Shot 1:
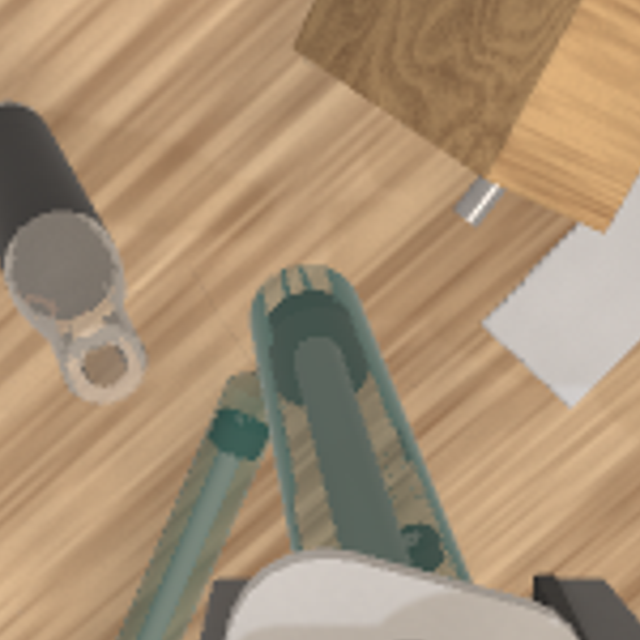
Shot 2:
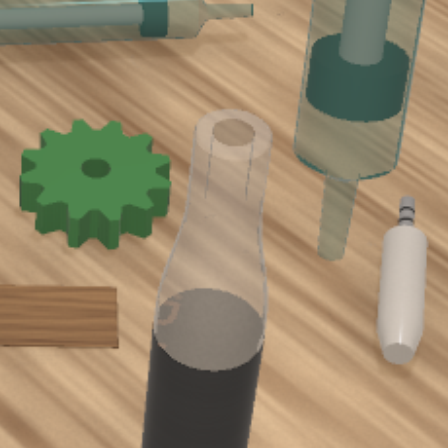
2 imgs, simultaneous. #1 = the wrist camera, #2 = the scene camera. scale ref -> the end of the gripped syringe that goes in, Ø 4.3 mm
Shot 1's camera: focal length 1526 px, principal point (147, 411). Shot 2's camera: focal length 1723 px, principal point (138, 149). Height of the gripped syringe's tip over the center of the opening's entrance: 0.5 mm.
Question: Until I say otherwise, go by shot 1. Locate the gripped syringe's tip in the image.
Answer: (294, 278)

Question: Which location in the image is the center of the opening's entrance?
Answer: (105, 365)

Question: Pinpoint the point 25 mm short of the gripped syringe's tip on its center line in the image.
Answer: (313, 346)

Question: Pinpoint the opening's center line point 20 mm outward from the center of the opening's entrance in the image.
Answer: (133, 430)

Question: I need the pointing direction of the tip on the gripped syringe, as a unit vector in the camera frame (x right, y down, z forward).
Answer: [0.00, -0.39, 0.92]

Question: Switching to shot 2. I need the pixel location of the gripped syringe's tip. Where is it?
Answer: (330, 253)

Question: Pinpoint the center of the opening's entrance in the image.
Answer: (233, 132)

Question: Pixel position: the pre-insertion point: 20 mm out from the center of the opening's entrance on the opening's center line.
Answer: (248, 17)

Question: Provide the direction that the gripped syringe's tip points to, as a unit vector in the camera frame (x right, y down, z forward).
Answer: [-0.07, 0.86, 0.50]

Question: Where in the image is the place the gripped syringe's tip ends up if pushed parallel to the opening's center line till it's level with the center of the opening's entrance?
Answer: (329, 255)

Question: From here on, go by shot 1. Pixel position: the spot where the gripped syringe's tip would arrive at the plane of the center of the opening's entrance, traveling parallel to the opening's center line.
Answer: (293, 276)

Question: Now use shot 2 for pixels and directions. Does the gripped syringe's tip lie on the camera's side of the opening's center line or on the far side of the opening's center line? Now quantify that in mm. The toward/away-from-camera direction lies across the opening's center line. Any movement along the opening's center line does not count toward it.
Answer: 22 mm to the camera's side

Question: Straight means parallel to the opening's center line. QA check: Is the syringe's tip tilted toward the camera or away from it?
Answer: The tip is tilted 11° toward the camera.

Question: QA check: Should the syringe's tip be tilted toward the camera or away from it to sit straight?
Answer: The tip should be tilted 11° away from the camera.

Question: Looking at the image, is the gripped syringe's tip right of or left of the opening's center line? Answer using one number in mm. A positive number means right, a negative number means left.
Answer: 15

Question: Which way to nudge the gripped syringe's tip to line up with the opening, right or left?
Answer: Left

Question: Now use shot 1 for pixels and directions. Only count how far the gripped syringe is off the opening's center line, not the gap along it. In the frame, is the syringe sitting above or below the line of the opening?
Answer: Above

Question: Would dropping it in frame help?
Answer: Yes
